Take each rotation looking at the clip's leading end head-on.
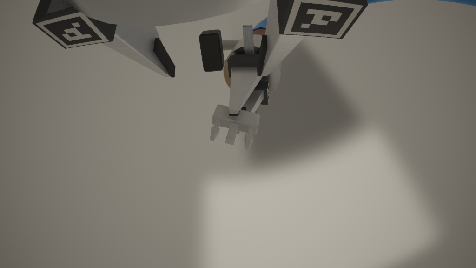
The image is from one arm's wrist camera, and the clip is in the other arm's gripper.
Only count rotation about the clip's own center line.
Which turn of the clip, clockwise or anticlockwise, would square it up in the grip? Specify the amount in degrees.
15.9° anticlockwise
